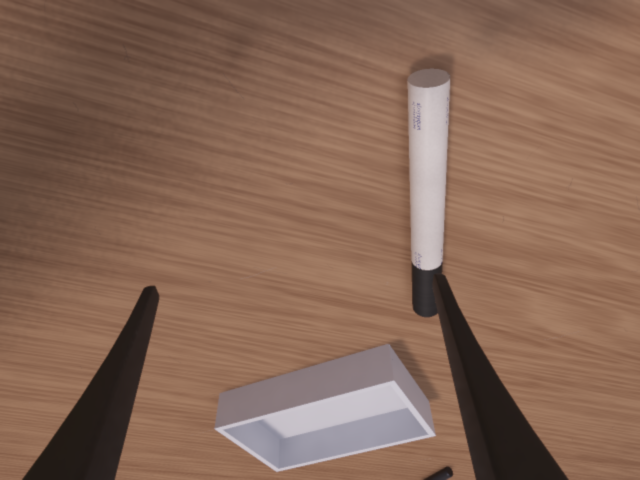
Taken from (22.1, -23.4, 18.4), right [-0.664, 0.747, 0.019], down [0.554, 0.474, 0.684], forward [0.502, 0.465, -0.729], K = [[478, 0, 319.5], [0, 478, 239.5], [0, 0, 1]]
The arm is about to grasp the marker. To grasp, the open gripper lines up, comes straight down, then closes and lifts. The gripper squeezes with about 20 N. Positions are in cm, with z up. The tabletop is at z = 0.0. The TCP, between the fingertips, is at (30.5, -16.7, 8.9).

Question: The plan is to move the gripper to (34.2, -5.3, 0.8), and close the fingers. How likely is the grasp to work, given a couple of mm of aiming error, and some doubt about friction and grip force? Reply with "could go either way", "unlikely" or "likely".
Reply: likely

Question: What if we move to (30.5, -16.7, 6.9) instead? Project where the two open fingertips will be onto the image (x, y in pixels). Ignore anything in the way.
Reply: (171, 245) and (421, 234)

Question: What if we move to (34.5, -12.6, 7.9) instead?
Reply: (209, 366) and (416, 358)

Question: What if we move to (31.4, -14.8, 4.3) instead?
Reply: (217, 233) and (424, 224)

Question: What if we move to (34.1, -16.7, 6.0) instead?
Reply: (129, 280) and (345, 270)
